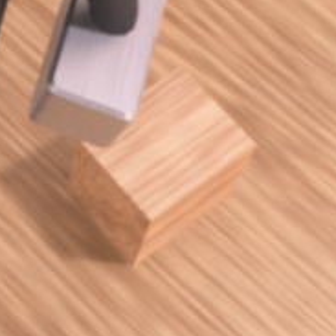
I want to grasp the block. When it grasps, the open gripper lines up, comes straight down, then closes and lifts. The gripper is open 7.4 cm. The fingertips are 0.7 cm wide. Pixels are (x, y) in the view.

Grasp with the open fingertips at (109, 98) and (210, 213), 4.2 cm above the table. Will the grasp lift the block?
Yes.
